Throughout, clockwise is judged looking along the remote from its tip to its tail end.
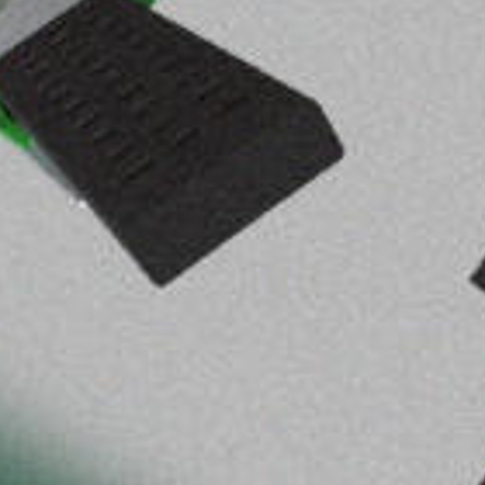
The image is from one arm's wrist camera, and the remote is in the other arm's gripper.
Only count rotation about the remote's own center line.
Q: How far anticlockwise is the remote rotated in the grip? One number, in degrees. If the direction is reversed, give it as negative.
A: -15
